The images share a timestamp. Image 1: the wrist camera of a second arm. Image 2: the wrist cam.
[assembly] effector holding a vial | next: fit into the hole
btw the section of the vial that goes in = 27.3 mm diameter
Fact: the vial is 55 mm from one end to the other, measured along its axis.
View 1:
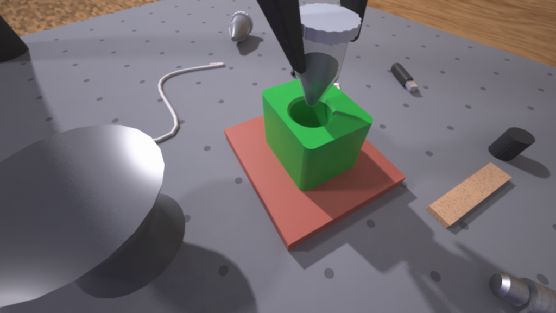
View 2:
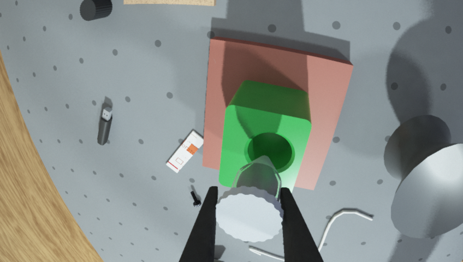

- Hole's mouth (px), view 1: (311, 110)
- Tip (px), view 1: (311, 103)
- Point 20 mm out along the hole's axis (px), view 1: (315, 85)
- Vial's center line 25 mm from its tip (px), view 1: (317, 70)
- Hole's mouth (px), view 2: (269, 153)
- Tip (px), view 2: (264, 159)
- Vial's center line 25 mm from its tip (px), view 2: (258, 183)
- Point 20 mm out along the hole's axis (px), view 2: (265, 172)
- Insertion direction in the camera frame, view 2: [0.23, -0.47, 0.85]
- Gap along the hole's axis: 2.1 mm
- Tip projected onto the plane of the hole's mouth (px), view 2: (264, 158)
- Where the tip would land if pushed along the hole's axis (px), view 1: (311, 106)

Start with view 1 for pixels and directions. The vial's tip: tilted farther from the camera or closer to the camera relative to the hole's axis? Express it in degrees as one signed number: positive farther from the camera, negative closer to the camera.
0

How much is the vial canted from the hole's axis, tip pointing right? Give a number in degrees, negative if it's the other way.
-2

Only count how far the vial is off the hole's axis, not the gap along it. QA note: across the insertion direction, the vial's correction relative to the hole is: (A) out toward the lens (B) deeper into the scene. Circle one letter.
A

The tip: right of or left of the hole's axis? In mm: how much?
0.8 mm left

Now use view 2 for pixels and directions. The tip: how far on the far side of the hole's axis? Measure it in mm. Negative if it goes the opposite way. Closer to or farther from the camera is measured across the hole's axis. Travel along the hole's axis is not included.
4.0

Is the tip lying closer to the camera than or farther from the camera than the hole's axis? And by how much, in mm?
4.0 mm farther

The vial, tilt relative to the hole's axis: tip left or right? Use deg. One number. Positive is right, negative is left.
1
